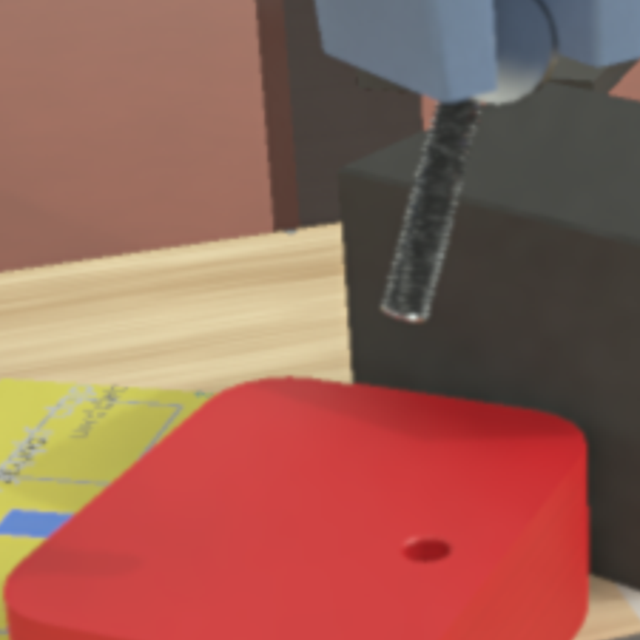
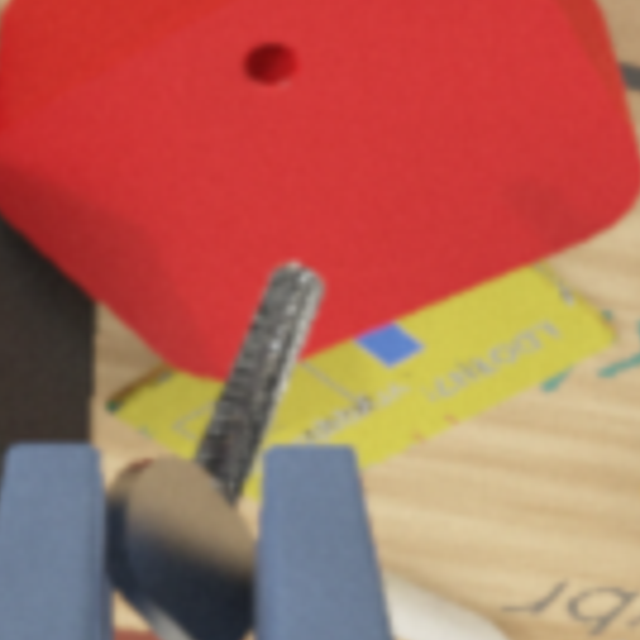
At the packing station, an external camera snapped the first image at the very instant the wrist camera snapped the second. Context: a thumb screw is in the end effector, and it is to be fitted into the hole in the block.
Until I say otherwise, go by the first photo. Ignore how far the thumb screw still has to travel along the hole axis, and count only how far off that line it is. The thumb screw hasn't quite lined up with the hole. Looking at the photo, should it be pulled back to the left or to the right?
It should be pulled back to the right.

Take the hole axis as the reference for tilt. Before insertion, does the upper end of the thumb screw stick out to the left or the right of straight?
right

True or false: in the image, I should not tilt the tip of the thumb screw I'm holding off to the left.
True

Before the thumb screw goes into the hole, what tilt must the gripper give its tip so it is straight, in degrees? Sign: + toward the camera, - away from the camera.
-10°
